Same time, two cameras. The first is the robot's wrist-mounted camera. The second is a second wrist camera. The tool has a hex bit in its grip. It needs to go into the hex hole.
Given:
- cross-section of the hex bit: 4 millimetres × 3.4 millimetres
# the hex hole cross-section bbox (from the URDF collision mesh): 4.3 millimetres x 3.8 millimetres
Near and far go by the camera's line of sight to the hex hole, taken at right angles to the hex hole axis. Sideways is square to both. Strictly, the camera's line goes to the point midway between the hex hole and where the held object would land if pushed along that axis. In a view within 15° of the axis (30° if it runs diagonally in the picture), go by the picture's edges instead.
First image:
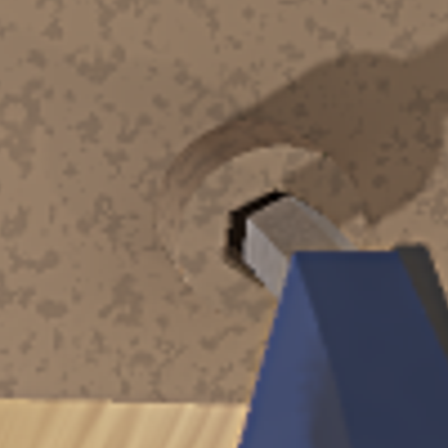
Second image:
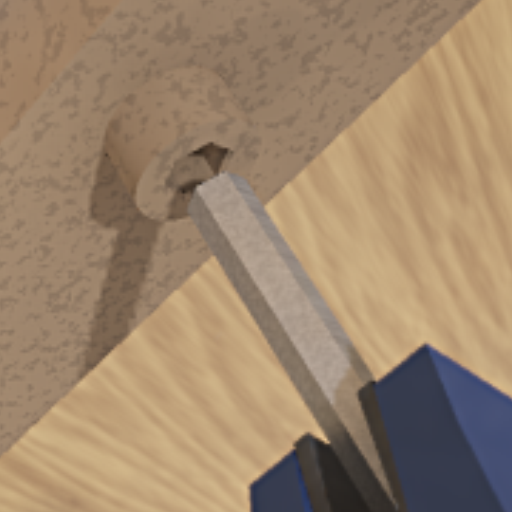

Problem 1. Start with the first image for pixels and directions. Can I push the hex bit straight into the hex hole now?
Yes. It's lined up and straight, so guide it straight in.
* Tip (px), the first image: (282, 236)
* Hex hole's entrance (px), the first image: (271, 236)
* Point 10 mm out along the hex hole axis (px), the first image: (336, 307)
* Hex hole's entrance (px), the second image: (198, 171)
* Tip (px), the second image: (213, 191)
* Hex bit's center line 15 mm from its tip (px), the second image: (332, 378)
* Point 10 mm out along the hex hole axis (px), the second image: (273, 290)
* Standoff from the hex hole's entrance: 1.6 mm
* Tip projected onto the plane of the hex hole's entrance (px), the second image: (202, 173)
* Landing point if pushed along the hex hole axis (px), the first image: (273, 226)
